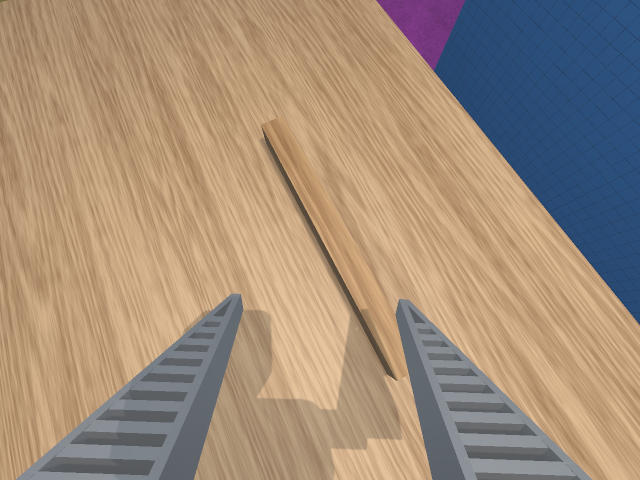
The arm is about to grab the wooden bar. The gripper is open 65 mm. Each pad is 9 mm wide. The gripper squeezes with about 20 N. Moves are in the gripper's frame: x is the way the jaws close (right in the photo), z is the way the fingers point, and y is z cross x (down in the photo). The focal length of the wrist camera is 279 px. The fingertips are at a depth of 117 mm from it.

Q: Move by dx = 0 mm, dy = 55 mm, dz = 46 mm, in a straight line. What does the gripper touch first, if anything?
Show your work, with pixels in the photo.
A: Path of the gripper's tip: [319, 304] to [319, 312]
Height above the table: 73 mm to 2 mm
After 47 mm, a finger hits the wooden bar at [378, 318].
Answer: The wooden bar
